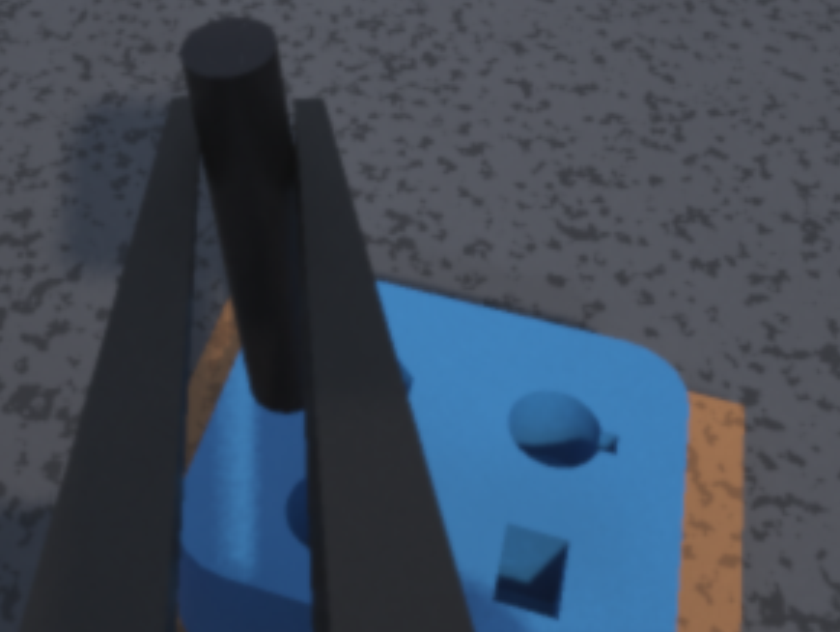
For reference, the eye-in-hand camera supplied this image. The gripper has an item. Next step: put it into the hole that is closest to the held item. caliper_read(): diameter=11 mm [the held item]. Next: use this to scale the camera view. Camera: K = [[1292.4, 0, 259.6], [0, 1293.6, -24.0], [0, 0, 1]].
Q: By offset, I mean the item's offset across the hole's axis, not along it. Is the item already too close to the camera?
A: No

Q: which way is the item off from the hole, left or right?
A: left

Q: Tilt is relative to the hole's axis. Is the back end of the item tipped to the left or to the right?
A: left
